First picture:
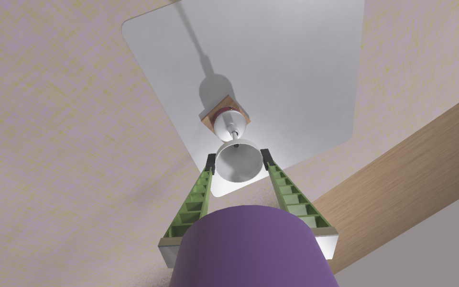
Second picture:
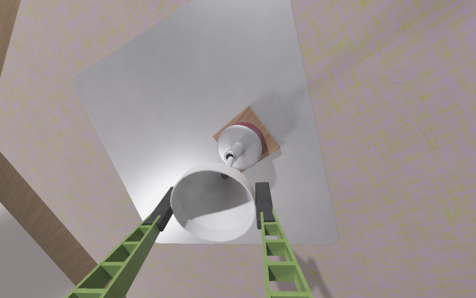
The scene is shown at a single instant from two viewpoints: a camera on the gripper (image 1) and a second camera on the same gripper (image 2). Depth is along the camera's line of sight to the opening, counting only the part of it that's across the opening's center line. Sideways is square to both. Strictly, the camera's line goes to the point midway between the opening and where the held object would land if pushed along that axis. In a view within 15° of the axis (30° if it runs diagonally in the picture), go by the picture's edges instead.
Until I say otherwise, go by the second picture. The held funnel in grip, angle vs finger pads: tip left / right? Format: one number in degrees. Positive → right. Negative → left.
2.3
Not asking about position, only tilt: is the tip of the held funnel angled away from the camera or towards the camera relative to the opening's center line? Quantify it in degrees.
7.2° away
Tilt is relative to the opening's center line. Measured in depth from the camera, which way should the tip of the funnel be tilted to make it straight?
Toward the camera
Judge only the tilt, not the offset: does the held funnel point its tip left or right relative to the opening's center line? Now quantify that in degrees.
8.6° left
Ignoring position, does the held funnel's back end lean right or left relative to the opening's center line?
Right
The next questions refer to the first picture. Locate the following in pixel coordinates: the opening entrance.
(235, 134)
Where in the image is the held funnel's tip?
(234, 134)
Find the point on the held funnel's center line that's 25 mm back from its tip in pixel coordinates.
(235, 141)
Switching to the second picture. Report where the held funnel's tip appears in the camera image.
(230, 159)
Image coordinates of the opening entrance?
(229, 157)
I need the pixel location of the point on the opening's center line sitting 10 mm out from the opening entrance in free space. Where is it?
(226, 161)
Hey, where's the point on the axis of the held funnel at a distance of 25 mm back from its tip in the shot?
(227, 169)
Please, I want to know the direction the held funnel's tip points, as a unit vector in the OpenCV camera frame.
[0.11, -0.34, 0.93]
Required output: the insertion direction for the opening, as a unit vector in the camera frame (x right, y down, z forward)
[0.30, -0.32, 0.90]
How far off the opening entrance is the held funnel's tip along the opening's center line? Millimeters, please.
1.3 mm
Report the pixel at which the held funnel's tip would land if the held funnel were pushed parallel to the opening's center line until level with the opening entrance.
(231, 158)
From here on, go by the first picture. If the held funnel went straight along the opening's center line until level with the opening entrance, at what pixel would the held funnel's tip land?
(234, 133)
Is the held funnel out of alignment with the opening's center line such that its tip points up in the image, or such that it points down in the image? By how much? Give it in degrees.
0.1° up
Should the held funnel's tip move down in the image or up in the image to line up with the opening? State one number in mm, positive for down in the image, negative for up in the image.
1.3
